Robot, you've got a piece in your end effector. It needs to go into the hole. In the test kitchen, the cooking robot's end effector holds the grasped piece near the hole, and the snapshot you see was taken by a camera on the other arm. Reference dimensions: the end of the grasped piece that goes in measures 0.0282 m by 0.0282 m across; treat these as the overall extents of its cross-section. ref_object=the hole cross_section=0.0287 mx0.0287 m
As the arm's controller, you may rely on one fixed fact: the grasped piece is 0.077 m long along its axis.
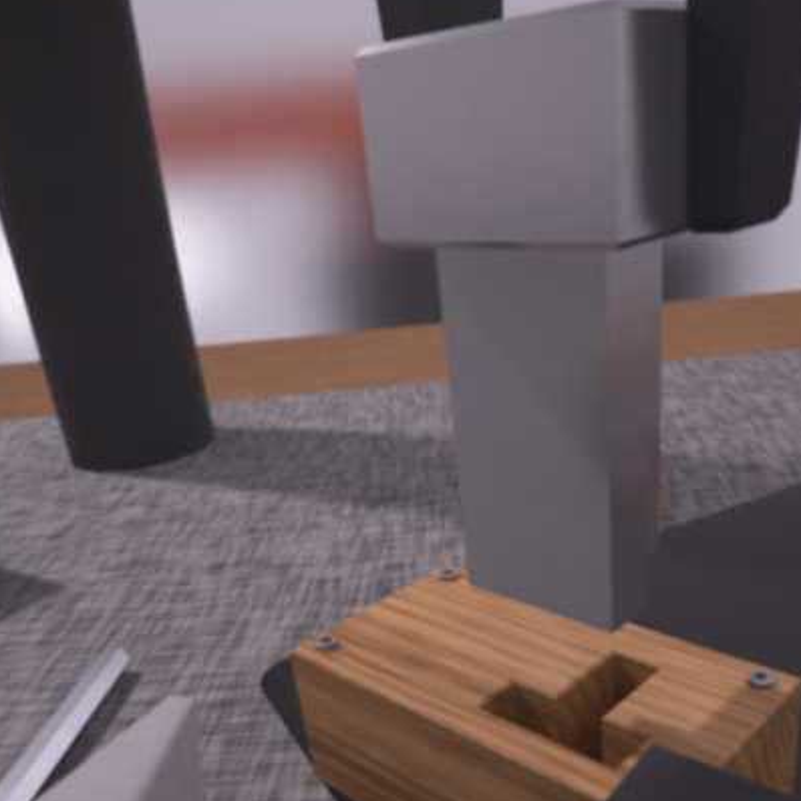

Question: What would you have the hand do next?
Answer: It's lined up and straight, so push it straight in.
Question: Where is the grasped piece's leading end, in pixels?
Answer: [588, 573]
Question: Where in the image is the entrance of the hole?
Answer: [592, 694]
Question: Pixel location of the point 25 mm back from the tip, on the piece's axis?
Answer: [584, 427]
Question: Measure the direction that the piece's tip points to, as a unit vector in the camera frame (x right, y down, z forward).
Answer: [0.09, 0.89, 0.45]
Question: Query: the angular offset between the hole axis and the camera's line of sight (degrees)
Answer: 55.6
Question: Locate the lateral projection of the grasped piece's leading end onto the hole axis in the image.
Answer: [589, 573]
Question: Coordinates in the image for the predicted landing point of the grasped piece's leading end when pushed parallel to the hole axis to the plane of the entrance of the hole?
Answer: [592, 694]
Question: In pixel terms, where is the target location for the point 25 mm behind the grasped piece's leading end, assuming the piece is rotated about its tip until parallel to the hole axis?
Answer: [584, 426]
